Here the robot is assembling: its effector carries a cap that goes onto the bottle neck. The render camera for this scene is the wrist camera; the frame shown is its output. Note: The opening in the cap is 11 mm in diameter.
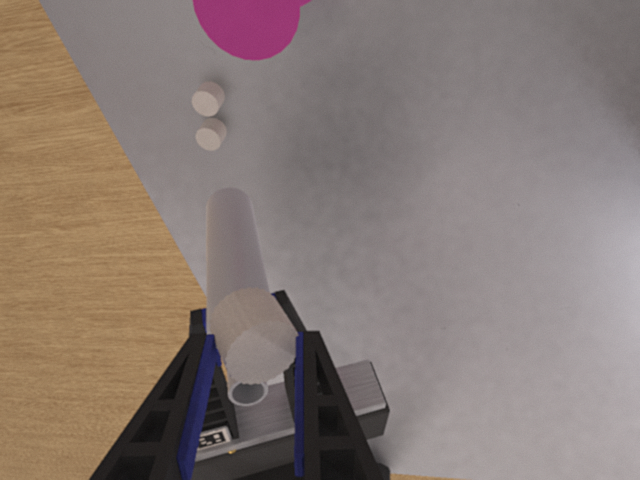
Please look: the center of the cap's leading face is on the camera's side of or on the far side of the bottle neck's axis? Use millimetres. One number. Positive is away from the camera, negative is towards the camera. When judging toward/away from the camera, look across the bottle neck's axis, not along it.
-27.1

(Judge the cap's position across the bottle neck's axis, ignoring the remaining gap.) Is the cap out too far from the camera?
No

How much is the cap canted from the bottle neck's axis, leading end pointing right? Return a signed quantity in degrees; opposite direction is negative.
-13

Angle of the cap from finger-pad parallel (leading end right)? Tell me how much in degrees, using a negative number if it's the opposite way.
-23
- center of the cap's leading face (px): (244, 317)
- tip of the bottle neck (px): (248, 392)
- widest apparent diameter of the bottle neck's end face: 40 px
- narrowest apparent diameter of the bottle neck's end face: 28 px
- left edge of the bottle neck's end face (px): (228, 395)
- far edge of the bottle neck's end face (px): (249, 406)
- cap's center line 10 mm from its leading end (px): (258, 344)
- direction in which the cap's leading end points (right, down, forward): [-0.43, -0.44, 0.79]
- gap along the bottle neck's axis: 2.1 mm
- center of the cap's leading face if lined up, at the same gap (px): (248, 398)
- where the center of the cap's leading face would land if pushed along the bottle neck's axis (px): (244, 312)
